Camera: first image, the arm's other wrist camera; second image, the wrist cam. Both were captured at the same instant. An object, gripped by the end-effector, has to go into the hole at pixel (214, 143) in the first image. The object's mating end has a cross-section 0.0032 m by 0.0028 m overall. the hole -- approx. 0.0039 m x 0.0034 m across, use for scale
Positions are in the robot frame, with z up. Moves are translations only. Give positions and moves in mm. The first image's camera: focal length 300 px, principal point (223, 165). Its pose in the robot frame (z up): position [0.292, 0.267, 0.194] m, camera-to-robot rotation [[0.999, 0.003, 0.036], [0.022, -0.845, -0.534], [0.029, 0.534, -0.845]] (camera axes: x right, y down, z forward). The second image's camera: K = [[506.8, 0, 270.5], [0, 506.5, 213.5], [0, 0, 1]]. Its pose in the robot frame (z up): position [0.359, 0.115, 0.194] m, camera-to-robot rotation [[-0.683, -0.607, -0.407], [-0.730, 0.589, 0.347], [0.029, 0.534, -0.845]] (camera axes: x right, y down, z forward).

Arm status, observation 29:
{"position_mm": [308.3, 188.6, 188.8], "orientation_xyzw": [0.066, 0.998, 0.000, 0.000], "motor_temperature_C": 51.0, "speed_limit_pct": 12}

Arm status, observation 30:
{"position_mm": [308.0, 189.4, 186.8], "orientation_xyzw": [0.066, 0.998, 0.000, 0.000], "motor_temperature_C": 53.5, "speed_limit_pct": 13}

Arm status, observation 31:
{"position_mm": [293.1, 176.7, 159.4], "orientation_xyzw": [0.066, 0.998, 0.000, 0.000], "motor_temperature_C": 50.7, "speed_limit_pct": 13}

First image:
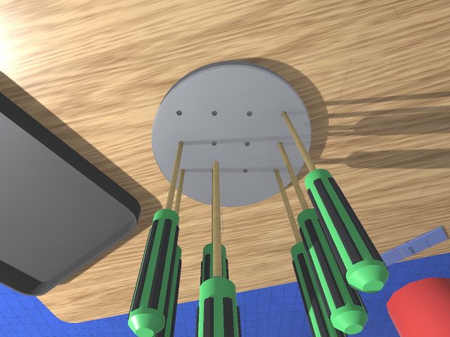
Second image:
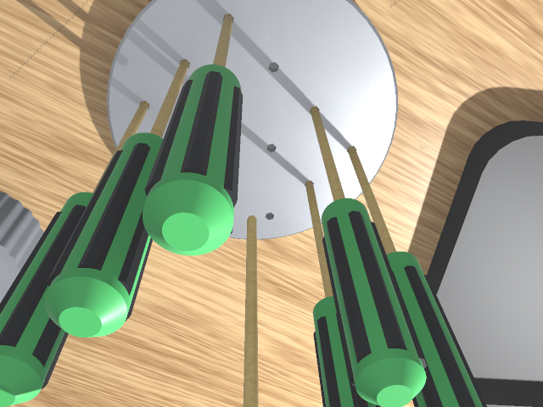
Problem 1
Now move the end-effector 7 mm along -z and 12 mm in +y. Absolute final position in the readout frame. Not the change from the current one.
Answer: [293.1, 188.7, 152.4]
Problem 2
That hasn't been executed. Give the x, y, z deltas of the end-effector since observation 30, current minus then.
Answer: [-14.9, -12.7, -27.4]
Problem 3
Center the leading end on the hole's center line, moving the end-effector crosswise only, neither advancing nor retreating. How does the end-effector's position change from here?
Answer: [-0.7, -10.0, 0.0]
